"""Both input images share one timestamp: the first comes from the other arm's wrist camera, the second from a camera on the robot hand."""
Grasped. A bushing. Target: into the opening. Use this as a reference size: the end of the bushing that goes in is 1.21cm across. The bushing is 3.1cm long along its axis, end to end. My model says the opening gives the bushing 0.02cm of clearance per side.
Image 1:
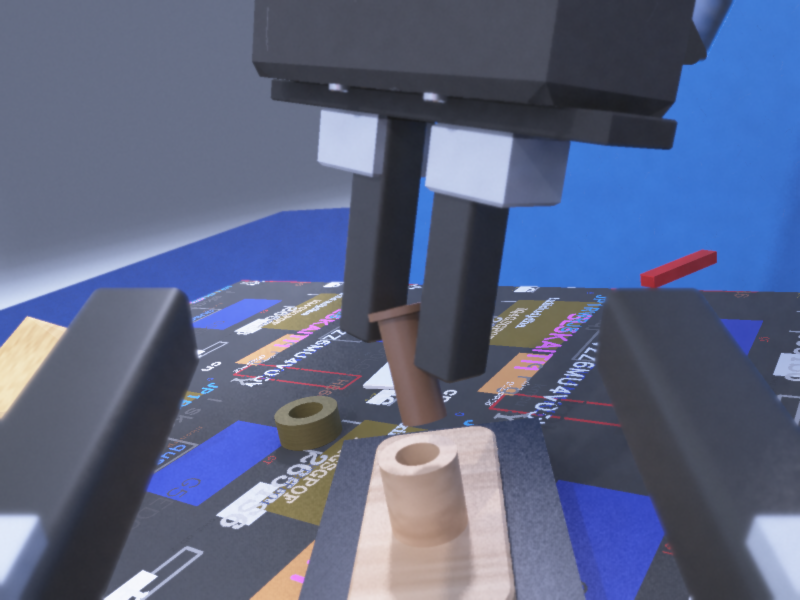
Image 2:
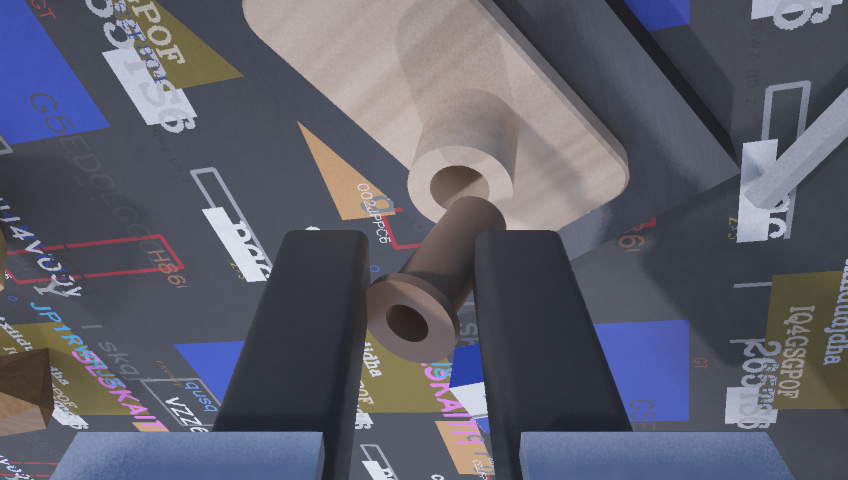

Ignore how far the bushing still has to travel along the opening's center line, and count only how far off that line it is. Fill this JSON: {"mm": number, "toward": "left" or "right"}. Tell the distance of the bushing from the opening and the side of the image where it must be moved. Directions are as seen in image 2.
{"mm": 4, "toward": "left"}
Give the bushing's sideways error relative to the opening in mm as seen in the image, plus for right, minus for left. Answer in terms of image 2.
+4 mm
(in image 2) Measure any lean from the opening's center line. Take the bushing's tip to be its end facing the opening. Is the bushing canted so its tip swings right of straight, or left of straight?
Right
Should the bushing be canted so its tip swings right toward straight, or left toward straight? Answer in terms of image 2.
Left
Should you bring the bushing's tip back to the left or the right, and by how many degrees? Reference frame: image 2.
The left, 16°
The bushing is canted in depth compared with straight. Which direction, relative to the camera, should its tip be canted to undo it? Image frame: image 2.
Toward the camera
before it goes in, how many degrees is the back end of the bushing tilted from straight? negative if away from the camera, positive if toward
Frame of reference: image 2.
+6°
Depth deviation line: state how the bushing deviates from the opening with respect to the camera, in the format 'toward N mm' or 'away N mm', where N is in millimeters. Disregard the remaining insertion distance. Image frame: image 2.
toward 1 mm
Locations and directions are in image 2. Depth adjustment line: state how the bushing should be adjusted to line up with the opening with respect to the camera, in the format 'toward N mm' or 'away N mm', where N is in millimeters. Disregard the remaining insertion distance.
away 1 mm
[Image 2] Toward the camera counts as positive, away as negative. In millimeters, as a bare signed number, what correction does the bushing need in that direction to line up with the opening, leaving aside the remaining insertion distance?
-1
